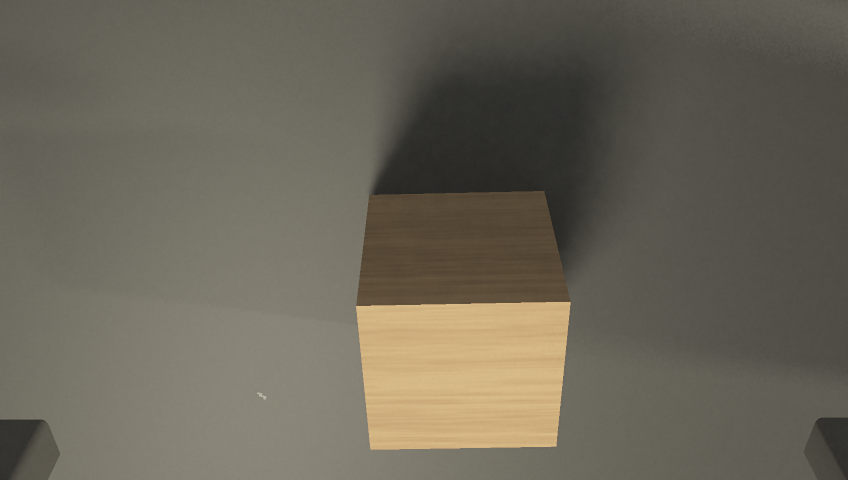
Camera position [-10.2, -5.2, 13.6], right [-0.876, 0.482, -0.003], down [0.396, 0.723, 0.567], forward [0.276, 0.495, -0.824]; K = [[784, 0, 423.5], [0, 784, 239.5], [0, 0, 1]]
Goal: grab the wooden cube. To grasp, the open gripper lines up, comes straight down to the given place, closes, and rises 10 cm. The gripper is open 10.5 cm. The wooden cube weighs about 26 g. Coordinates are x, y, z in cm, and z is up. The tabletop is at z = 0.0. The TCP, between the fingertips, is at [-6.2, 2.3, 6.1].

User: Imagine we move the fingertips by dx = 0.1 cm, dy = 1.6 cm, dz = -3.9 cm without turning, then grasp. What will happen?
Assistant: It's held firmly, and lifts cleanly.
